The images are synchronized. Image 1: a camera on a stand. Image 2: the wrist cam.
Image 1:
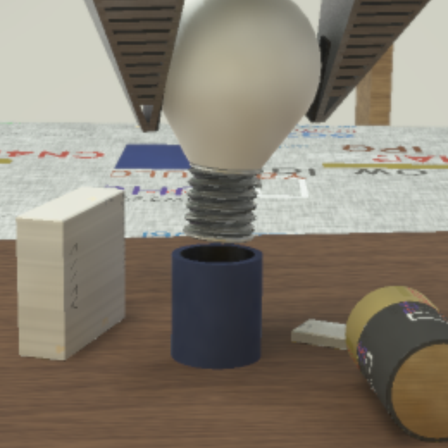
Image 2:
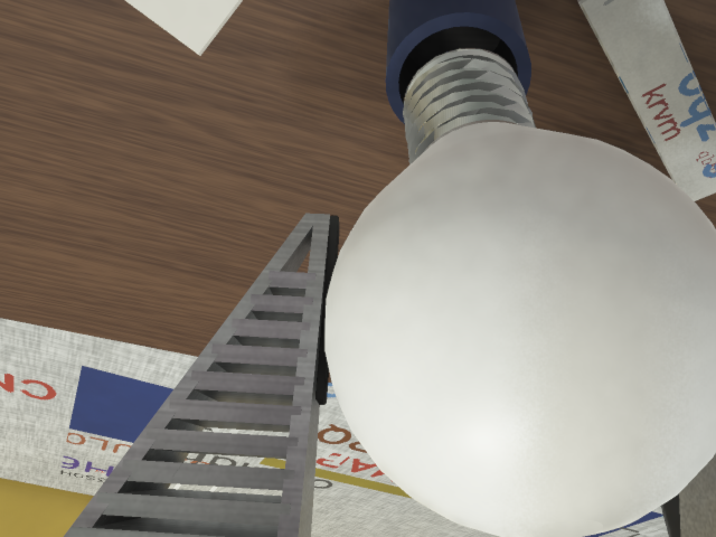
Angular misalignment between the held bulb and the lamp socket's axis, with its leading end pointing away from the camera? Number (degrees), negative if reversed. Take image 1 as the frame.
-2
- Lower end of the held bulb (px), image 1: [218, 236]
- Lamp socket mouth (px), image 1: [217, 253]
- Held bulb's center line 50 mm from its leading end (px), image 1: [232, 94]
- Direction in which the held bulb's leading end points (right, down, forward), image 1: [-0.09, 0.97, 0.23]
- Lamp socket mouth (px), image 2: [457, 83]
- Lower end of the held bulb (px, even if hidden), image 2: [460, 99]
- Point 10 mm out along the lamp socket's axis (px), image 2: [459, 108]
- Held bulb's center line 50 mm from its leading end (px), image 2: [504, 276]
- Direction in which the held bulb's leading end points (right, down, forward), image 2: [-0.03, -0.77, 0.64]
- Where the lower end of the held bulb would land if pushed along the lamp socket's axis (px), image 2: [458, 83]
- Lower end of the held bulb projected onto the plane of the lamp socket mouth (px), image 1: [218, 253]
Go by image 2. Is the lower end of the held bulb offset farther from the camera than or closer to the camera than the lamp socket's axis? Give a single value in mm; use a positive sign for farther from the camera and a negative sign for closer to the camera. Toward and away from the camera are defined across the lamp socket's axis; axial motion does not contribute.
0.1
